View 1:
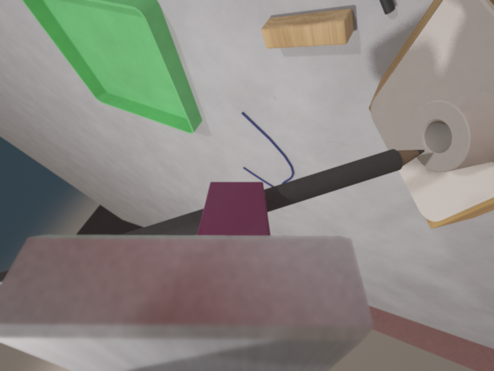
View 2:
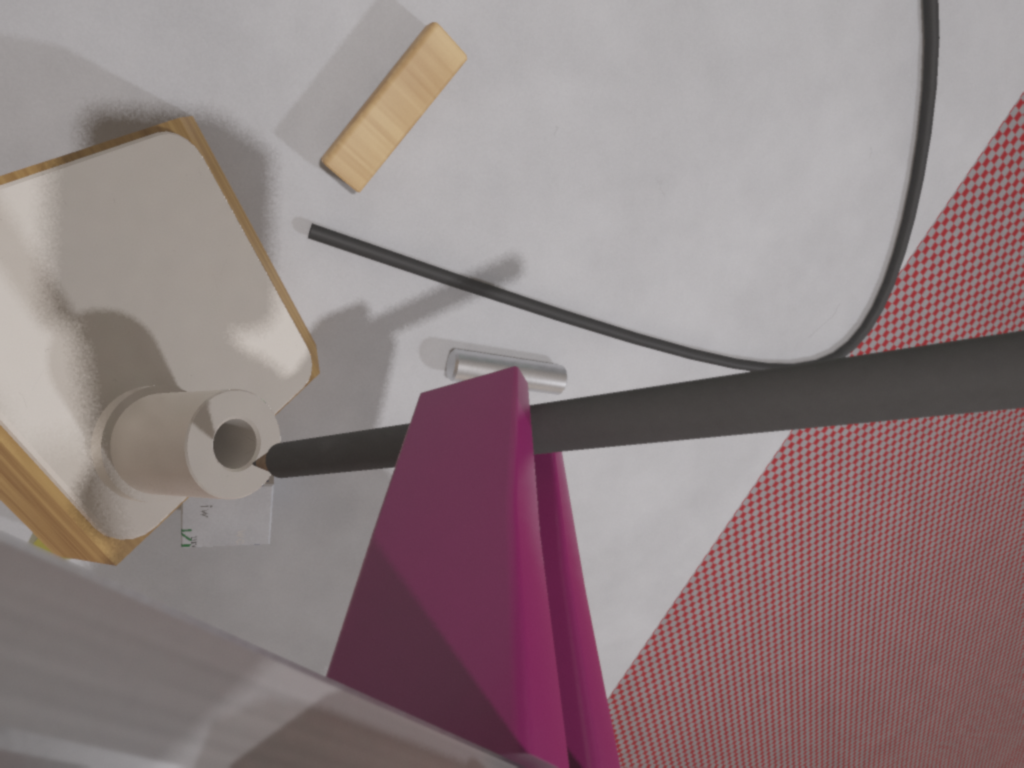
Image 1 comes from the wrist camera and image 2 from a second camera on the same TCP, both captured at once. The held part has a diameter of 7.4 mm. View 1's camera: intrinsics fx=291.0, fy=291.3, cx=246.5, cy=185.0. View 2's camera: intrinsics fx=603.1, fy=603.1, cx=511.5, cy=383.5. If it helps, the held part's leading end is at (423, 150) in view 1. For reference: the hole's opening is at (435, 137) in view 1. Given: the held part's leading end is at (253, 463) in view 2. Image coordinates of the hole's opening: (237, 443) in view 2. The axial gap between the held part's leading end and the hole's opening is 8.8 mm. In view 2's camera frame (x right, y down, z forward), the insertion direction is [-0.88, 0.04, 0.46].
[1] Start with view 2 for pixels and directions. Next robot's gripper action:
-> Swing the held part's back end 5.0° down in the image and 7.8° farther from the camera, pivoting on its leading end. Move the held part 0.44 cm up in the image and 0.24 cm farther from the camera. Then push it straight in.
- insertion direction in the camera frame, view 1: [0.96, -0.20, 0.17]
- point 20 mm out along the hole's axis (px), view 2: (300, 443)
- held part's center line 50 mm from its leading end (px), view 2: (419, 443)
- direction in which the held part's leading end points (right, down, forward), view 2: [-0.81, 0.14, 0.57]
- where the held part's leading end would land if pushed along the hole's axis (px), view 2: (226, 463)
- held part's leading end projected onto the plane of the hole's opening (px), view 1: (446, 146)
